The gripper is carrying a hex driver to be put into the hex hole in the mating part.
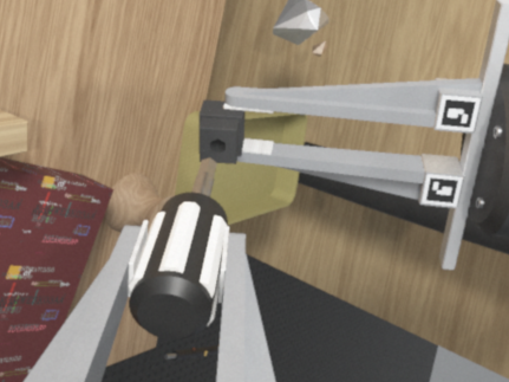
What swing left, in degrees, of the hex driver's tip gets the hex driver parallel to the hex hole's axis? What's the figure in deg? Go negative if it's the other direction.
0
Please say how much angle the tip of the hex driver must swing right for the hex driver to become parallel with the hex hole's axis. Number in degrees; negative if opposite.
0
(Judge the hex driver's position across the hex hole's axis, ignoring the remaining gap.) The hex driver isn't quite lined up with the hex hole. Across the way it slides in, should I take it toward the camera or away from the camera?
away
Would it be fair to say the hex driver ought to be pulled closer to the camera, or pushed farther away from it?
pushed
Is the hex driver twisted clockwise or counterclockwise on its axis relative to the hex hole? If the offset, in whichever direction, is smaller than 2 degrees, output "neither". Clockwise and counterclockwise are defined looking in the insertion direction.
clockwise
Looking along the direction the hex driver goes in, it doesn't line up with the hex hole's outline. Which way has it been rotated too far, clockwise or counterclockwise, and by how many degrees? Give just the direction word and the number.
clockwise 8
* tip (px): (208, 164)
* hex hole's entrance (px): (217, 146)
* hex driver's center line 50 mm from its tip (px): (184, 254)
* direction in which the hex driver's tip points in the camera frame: [0.05, -0.43, 0.90]
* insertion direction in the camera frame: [0.04, -0.42, 0.90]
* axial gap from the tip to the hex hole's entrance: 26 mm
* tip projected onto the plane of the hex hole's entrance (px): (217, 132)
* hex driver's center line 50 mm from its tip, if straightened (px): (185, 254)
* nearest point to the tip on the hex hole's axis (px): (209, 179)
